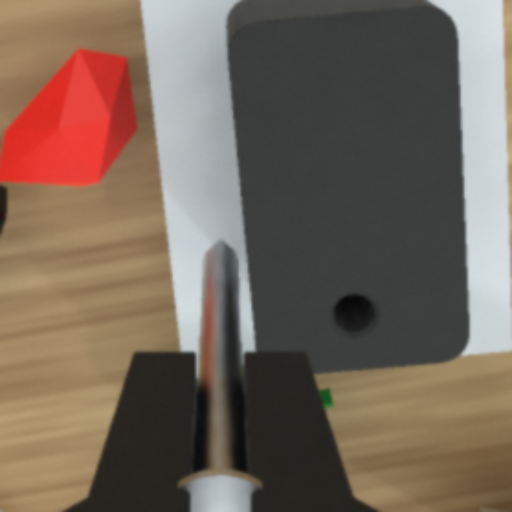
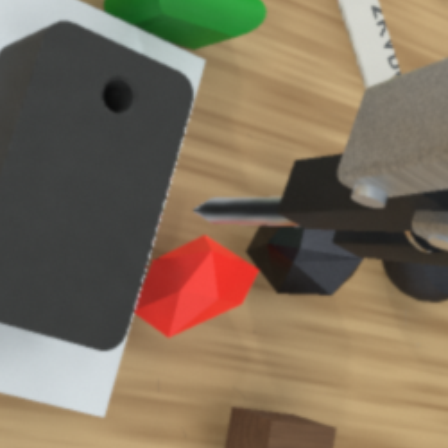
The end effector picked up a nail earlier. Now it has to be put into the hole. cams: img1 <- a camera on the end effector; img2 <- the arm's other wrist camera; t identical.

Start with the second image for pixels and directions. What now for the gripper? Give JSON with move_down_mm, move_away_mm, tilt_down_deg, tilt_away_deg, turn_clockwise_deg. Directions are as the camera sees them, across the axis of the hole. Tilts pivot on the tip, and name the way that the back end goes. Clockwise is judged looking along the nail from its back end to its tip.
{"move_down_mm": -27.2, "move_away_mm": -12.0, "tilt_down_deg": 0, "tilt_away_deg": 0, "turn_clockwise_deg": 0}
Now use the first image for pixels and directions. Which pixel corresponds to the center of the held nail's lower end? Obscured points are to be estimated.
[220, 240]
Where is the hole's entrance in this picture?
[354, 315]
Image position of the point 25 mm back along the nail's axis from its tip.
[220, 308]
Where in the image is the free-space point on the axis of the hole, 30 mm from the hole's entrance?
[382, 408]
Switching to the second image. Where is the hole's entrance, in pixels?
[119, 96]
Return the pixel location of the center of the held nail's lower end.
[194, 210]
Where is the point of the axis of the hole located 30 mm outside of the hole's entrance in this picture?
[188, 79]
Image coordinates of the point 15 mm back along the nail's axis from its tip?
[231, 210]
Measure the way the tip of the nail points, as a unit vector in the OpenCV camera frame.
[-0.47, 0.00, 0.88]
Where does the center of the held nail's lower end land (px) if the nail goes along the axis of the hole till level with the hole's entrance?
[179, 210]
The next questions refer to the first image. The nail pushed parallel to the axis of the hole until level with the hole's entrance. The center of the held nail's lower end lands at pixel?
[220, 225]
